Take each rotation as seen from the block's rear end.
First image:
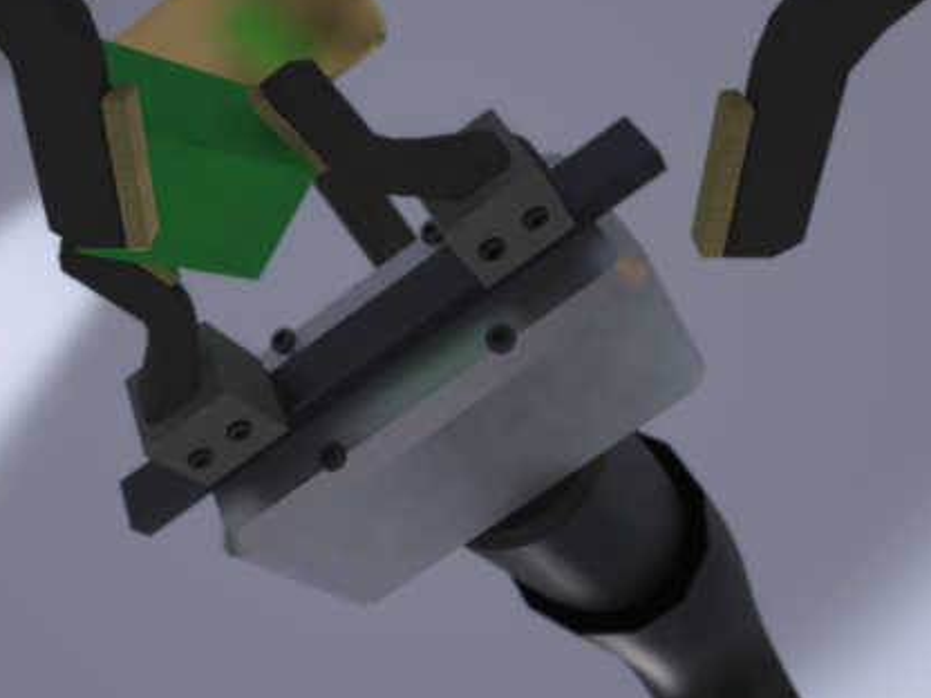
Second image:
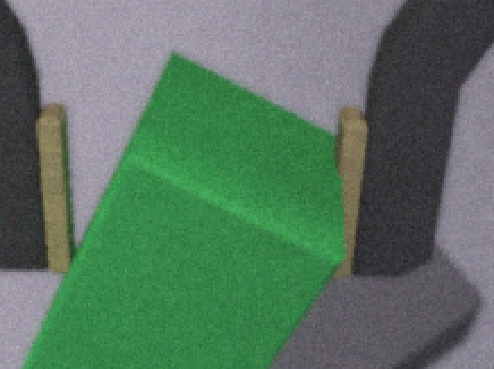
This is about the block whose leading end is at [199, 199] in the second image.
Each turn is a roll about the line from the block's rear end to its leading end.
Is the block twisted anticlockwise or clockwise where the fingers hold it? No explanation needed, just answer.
Clockwise
